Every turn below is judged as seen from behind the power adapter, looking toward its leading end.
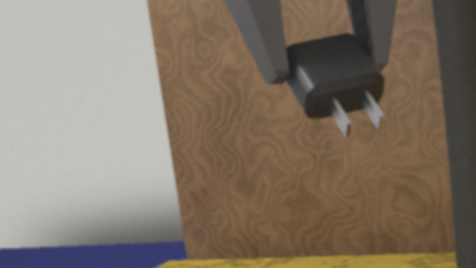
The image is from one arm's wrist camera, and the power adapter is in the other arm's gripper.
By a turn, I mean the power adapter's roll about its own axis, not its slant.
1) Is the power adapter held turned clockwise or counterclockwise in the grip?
clockwise
